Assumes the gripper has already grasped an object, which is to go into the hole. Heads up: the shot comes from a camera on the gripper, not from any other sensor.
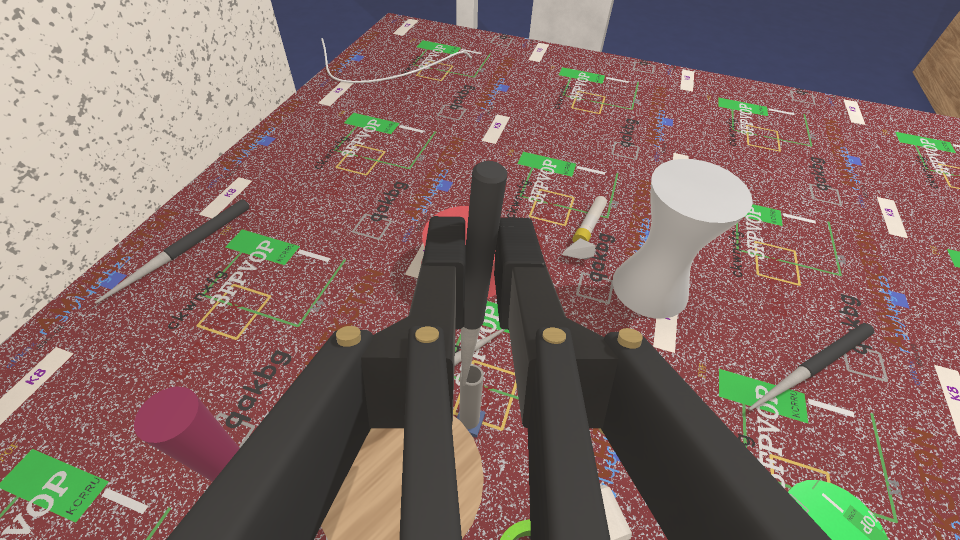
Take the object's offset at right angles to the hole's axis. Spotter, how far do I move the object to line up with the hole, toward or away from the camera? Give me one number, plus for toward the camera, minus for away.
-11 mm
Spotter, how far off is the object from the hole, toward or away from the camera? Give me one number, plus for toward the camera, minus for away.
+11 mm
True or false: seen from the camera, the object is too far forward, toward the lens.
True
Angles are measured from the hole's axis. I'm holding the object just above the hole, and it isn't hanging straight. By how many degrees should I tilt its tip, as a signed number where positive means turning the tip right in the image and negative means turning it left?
3°
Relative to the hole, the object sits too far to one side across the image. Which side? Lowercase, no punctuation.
left
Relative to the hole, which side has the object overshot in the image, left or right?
Left
